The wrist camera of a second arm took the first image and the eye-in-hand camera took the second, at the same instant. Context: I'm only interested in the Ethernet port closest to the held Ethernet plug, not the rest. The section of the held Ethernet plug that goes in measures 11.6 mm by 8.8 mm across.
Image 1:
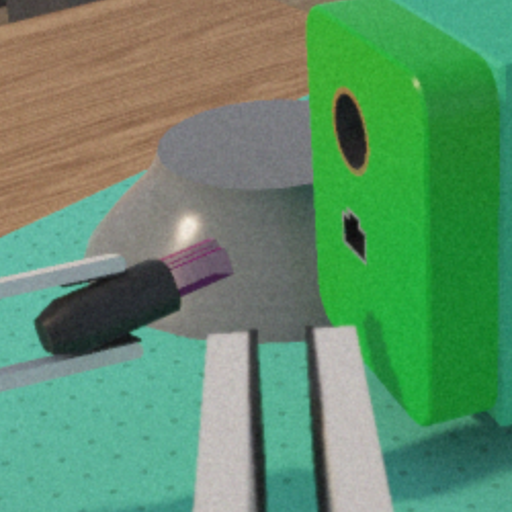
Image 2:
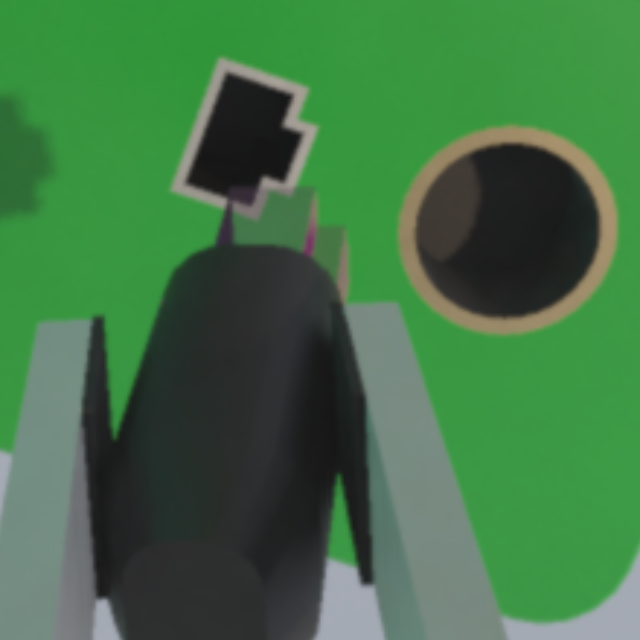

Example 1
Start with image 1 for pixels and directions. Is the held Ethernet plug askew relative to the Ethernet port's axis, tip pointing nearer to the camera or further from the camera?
further
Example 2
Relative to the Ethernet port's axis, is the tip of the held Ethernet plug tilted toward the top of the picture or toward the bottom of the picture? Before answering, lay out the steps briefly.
Tip at (220, 259)
30 mm back along its center line: (106, 309)
If it were straight, that would be at (97, 288)
The difference has a component of 22.7 px toward the bottom of the picture
At about 4.41 px/mm, that's 22.7 / 4.41 = 5.1 mm
Its tail end leans asin(5.1 / 30) = 10° that way, so its tip points toward the top of the picture
Answer: up
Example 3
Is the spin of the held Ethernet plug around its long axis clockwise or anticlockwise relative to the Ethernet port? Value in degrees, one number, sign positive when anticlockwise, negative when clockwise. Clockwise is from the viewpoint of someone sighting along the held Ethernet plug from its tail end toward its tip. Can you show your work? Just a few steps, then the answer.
Across its tip, its midline runs from (214, 242) to (227, 277)
Matched to the Ethernet port, that would run from (217, 243) to (223, 275)
So it's rolled about 23° anticlockwise
Answer: 23
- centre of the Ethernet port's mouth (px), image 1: (354, 237)
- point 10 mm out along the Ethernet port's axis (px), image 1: (316, 246)
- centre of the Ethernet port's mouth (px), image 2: (239, 139)
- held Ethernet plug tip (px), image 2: (277, 252)
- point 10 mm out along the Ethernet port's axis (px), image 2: (242, 169)
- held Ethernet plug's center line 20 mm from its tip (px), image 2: (248, 383)
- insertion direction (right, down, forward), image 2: [0.01, -0.23, 0.97]
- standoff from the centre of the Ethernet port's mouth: 33.8 mm
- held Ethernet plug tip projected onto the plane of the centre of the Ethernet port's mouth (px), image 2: (258, 136)
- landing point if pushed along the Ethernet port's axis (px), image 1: (352, 229)
